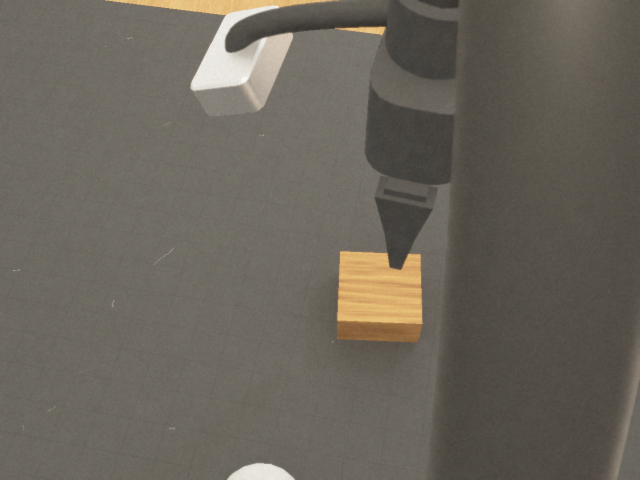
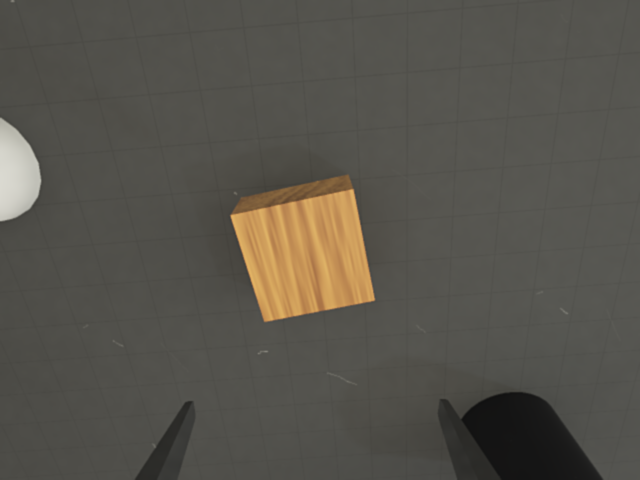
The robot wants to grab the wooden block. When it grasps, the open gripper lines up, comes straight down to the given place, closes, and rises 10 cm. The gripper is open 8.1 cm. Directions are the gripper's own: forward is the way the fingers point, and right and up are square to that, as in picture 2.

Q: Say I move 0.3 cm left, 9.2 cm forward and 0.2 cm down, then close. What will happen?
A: It's held firmly, and lifts cleanly.
